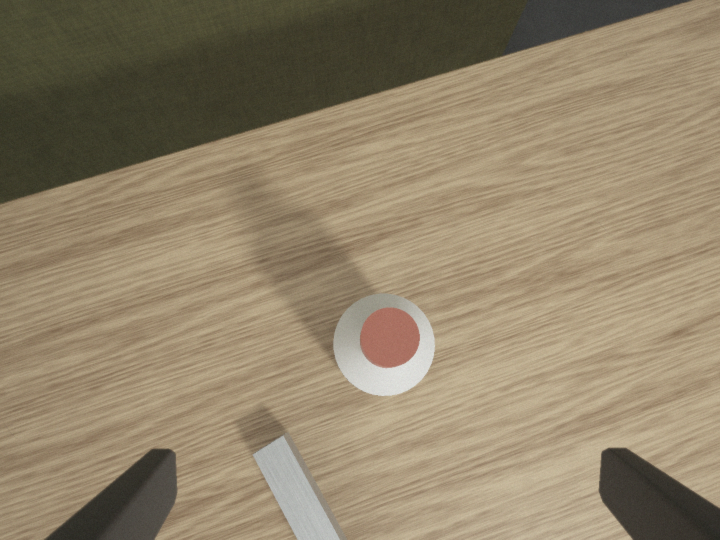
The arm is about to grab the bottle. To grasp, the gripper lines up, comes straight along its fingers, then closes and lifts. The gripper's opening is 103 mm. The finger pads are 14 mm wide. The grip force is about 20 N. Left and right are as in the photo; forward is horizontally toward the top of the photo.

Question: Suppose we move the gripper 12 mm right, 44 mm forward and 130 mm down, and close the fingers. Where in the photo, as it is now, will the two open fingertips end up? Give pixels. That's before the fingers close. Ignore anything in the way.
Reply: [292, 337] and [490, 338]

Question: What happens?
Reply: It's held firmly, and lifts cleanly.

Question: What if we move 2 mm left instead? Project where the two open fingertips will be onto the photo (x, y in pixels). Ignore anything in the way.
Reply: [170, 473] and [593, 471]

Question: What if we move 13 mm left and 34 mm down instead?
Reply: [171, 453] and [503, 452]
